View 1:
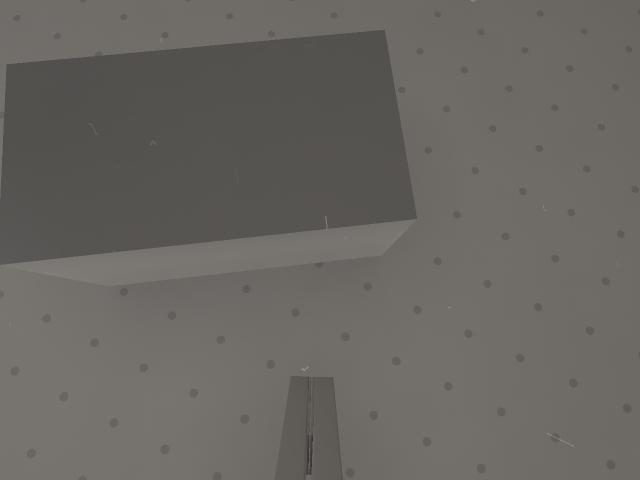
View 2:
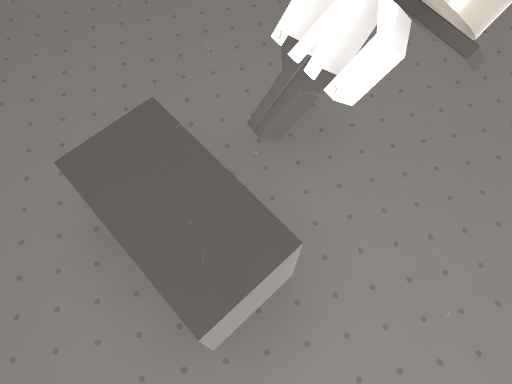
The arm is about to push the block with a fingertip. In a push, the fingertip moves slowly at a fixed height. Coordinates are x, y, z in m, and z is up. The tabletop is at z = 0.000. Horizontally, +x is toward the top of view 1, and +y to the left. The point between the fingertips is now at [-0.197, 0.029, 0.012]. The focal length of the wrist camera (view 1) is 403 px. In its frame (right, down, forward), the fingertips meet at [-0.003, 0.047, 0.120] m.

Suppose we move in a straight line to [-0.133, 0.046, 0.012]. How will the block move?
It slides, and turns counterclockwise by about 15° (seen from above).

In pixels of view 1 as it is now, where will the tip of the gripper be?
[261, 193]

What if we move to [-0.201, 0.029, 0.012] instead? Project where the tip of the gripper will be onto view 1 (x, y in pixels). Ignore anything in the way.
[311, 414]

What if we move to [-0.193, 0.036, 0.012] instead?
[288, 385]

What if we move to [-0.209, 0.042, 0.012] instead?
[266, 443]
